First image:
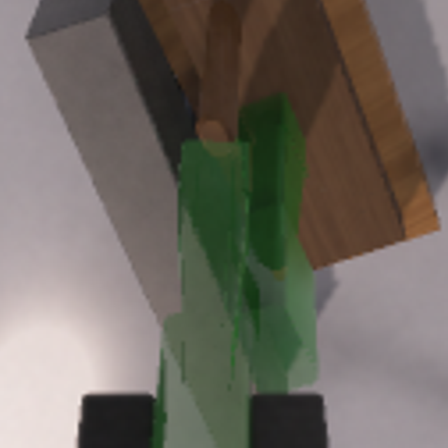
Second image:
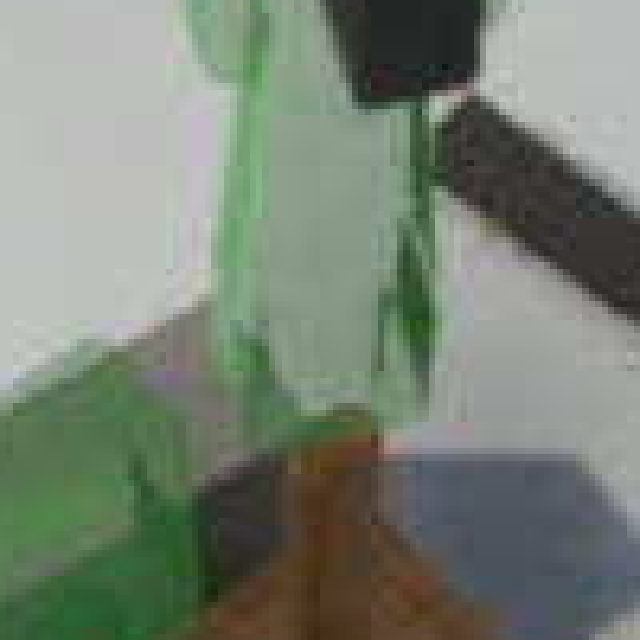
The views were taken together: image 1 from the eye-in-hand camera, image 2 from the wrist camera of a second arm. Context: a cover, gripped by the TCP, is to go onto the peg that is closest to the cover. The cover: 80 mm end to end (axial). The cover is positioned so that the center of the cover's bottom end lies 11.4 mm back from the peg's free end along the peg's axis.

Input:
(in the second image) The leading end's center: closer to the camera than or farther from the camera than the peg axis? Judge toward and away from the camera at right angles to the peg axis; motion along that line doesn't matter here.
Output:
Closer

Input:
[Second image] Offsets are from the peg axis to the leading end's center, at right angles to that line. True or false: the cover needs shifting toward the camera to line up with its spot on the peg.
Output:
False

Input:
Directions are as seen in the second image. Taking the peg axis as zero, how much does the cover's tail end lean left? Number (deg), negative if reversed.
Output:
-1

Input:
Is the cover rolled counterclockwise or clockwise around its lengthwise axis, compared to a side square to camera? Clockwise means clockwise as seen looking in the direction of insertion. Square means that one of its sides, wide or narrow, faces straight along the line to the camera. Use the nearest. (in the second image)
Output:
Counterclockwise

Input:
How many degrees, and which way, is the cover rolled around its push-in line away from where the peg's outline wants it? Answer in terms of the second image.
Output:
24° clockwise.

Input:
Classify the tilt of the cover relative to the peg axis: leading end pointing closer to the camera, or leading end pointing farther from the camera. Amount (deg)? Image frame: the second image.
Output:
1° farther
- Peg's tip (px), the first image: [215, 138]
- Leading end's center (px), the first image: [215, 178]
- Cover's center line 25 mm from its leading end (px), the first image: [211, 263]
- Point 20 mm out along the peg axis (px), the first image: [210, 198]
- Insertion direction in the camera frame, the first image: [0.05, -0.67, 0.74]
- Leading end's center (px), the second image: [320, 380]
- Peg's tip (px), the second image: [334, 439]
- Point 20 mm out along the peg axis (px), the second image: [338, 313]
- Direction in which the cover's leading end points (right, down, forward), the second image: [0.01, 0.42, 0.91]
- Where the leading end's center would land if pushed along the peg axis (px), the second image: [319, 449]
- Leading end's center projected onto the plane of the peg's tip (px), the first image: [218, 145]
